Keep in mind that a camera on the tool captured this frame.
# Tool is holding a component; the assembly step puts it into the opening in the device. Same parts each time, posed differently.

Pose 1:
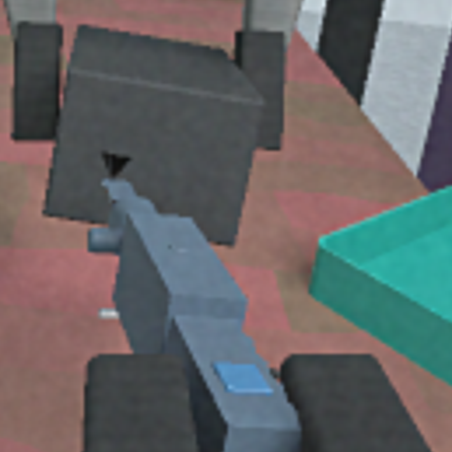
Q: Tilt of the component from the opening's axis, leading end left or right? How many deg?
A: 10° left
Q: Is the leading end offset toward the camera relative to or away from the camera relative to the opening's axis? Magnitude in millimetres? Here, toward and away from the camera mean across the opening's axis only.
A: 1.1 mm away

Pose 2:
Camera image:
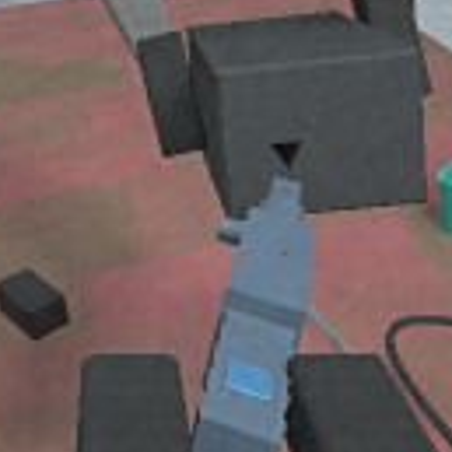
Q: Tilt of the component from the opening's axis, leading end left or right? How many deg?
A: 15° right
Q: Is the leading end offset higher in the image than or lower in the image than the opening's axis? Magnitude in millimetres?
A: 3.3 mm lower

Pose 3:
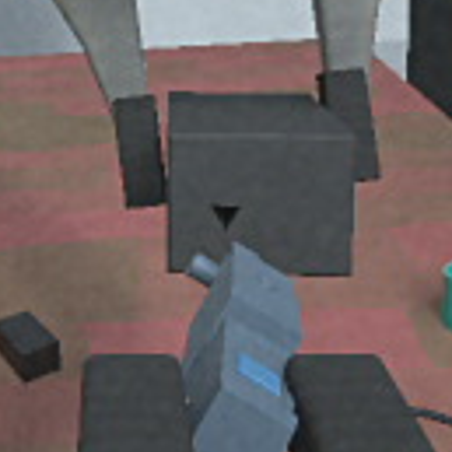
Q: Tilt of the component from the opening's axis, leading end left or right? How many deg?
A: 4° right
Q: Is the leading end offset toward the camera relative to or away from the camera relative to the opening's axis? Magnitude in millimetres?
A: 1.2 mm away
